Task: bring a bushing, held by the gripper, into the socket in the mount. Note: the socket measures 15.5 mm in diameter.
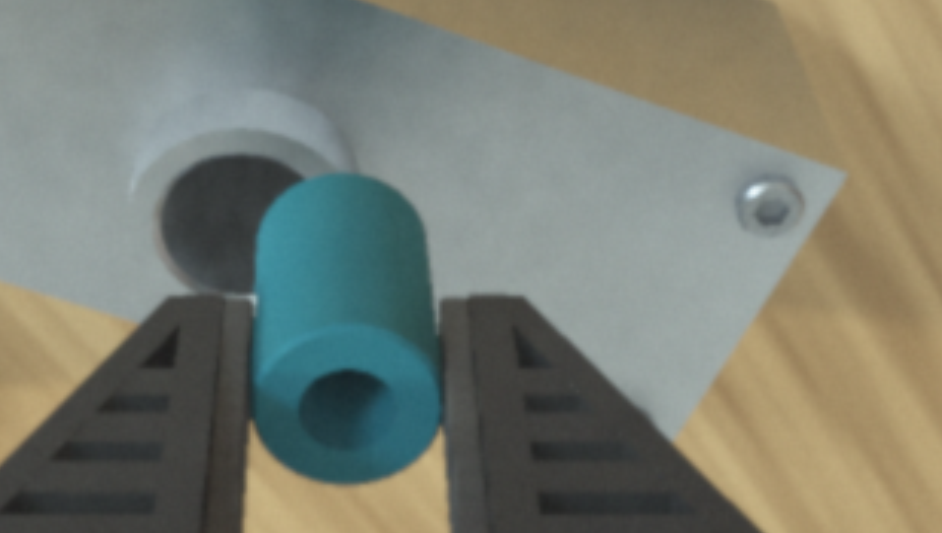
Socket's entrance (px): [243, 230]
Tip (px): [342, 248]
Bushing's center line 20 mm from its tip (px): [346, 377]
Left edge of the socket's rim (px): [159, 227]
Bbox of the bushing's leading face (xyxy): [257, 172, 427, 320]
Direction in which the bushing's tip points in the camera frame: [-0.02, -0.53, 0.85]
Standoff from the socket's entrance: 10.2 mm
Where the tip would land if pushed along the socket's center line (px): [342, 184]
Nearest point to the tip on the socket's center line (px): [238, 296]
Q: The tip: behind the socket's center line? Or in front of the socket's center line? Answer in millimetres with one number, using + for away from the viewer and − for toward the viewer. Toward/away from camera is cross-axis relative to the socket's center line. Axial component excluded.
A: -5.4
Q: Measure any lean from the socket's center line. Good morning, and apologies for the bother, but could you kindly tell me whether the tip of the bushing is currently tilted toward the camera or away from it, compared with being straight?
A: Away
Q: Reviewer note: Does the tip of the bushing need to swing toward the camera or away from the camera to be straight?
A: The tip needs to swing 5° toward the camera.
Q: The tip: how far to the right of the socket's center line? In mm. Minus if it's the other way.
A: +8.7
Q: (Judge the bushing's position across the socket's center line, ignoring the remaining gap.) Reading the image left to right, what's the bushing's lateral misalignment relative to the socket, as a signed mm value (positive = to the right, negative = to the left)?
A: +8.7 mm
